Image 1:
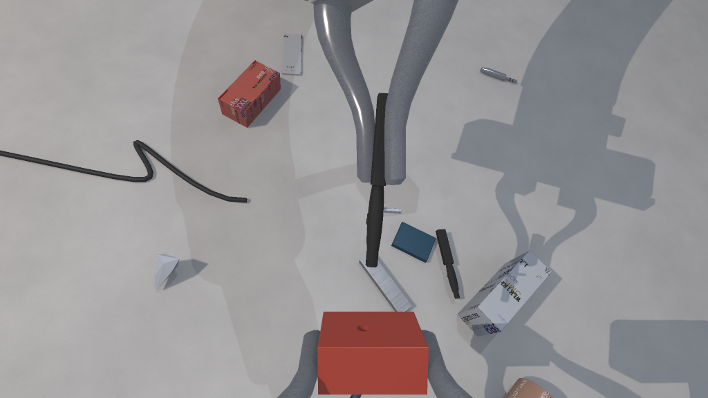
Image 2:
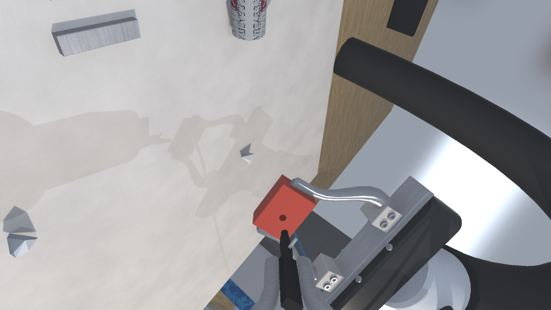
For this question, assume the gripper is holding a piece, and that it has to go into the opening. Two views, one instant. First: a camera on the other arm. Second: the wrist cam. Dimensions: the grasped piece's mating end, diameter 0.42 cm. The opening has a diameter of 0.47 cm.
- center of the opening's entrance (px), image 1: (363, 328)
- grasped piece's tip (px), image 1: (371, 266)
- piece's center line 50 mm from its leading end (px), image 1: (383, 119)
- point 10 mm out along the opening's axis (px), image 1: (364, 300)
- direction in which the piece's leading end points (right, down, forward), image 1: [-0.07, 0.99, 0.07]
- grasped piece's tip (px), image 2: (284, 232)
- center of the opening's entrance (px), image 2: (282, 217)
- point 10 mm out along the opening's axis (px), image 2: (283, 226)
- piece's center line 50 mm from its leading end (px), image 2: (290, 292)
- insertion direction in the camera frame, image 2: [-0.01, -0.31, 0.95]
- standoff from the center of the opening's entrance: 22 mm
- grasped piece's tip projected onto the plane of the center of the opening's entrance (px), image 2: (282, 213)
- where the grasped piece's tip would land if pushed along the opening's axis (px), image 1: (370, 325)

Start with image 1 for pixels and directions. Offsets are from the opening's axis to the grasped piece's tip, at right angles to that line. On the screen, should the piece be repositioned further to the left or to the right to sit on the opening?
It should be repositioned further to the left.

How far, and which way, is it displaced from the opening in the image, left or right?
2 mm right

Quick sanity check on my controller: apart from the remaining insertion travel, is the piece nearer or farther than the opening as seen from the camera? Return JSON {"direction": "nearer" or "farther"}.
{"direction": "farther"}

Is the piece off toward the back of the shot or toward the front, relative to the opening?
Toward the back

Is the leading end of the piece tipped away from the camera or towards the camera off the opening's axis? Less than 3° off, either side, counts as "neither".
towards

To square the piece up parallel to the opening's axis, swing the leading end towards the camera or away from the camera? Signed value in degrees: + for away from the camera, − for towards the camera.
4

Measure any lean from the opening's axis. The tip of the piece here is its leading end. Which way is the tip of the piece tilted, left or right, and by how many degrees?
Left, 4 degrees

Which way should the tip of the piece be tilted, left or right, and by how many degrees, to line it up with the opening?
Right, 4 degrees
